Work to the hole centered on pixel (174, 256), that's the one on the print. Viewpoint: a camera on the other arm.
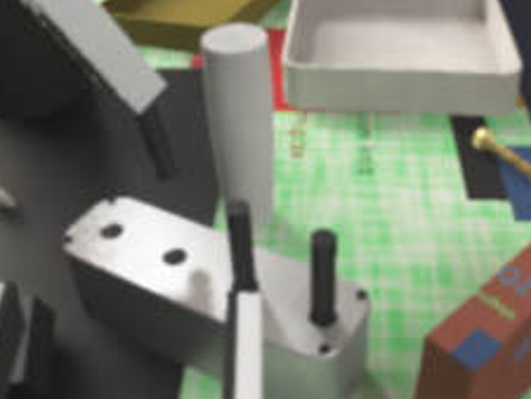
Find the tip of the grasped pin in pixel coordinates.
(169,177)

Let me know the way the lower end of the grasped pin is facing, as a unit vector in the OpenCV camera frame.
[0.30, 0.88, 0.36]

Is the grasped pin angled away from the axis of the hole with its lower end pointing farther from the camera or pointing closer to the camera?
Closer

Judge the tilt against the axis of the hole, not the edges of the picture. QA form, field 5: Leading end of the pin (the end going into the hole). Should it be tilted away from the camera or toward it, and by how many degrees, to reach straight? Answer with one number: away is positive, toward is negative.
18.6°

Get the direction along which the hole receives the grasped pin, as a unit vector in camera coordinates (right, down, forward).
[0.08, 0.77, 0.63]

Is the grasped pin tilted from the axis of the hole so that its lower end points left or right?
Right

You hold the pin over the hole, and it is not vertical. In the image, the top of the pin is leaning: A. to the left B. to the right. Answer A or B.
A

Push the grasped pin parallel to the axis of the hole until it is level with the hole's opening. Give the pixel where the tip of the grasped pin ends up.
(179,234)

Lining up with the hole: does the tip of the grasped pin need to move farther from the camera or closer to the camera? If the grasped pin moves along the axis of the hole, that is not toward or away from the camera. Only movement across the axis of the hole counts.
Closer

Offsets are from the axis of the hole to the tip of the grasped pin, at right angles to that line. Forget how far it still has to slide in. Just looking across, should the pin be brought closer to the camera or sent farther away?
closer

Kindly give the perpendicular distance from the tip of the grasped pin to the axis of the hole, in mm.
13.0
